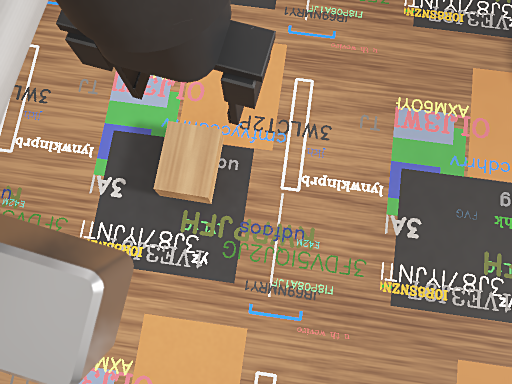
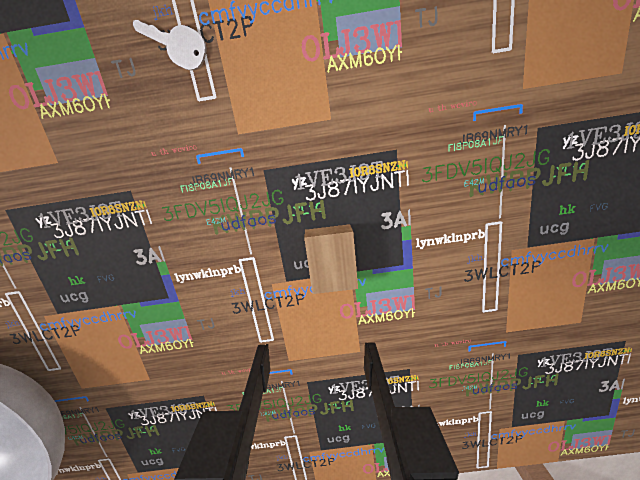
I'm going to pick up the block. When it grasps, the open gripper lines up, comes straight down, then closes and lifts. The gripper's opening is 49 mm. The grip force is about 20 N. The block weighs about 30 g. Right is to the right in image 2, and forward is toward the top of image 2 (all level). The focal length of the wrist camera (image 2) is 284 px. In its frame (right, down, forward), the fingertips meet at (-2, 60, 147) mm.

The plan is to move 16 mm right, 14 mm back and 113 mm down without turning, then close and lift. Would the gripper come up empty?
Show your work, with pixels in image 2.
Open fingertips: (306, 282) and (360, 281)
Their height above the table: 12 mm
Way in: clear.
The fingers overlap it by 11 mm from their tips.
Width at the pads: 41 mm
Once gripped, the pads press on it head-on.
Weight: about 30 g
Center of mass: (331, 258), 23 mm horizontally from the middle of where it's gripped
The pads can hold that.
Answer: No
